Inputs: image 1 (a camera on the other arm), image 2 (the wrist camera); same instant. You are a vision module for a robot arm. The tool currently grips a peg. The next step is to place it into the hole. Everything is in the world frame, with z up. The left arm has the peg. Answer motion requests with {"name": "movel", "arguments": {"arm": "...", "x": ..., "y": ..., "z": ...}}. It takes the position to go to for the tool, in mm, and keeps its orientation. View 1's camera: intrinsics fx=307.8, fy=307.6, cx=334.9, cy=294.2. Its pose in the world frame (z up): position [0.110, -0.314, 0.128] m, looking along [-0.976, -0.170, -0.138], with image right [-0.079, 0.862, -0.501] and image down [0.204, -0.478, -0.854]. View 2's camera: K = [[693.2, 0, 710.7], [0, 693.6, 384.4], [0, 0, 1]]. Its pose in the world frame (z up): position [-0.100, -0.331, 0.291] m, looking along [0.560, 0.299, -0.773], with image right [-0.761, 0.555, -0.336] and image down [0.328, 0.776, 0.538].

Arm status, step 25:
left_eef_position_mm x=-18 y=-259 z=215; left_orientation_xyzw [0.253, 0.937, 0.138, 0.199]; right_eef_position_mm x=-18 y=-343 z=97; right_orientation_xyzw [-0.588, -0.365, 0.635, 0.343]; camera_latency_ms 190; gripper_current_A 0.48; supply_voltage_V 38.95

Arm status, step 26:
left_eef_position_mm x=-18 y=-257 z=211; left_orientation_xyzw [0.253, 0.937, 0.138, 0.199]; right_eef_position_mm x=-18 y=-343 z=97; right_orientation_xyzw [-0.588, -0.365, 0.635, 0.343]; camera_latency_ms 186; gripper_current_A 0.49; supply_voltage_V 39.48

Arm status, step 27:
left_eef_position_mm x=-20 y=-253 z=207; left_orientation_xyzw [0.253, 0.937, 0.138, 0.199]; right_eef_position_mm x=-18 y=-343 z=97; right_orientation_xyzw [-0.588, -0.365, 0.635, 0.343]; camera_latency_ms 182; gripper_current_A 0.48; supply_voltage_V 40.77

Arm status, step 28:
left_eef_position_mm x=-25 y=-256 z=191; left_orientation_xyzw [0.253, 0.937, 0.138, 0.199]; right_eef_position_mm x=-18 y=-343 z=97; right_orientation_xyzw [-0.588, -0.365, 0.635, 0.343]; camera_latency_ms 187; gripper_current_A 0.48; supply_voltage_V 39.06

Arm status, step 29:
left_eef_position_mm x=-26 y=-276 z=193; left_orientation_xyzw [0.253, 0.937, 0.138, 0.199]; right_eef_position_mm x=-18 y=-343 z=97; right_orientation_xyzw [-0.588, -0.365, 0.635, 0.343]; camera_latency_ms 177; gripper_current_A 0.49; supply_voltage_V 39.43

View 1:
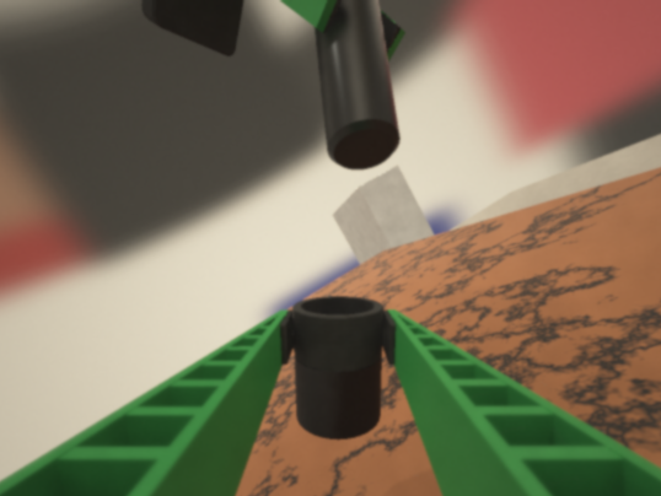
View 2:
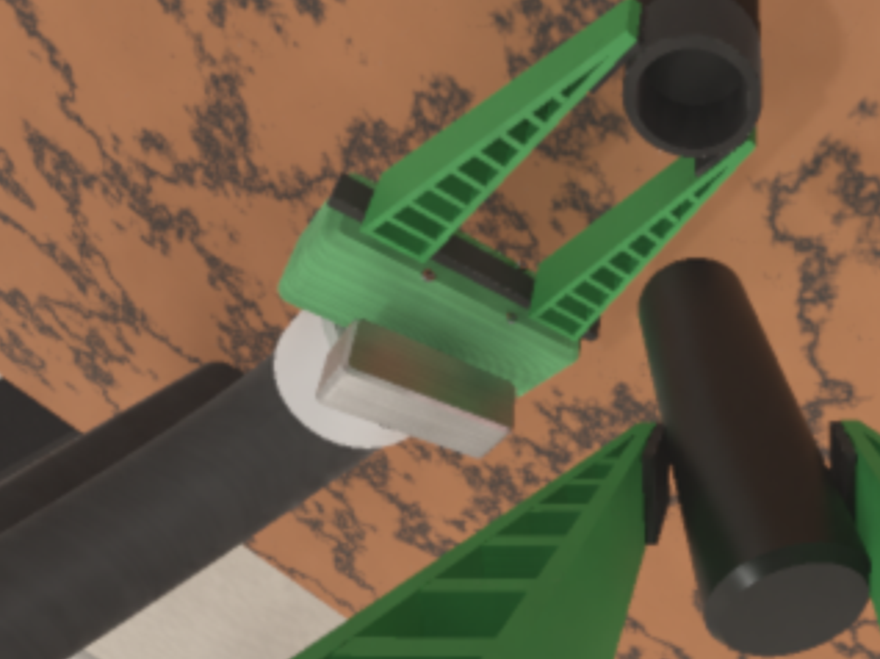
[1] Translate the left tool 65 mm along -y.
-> {"name": "movel", "arguments": {"arm": "left", "x": -26, "y": -341, "z": 193}}

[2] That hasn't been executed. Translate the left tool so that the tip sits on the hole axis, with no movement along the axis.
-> {"name": "movel", "arguments": {"arm": "left", "x": -33, "y": -285, "z": 198}}
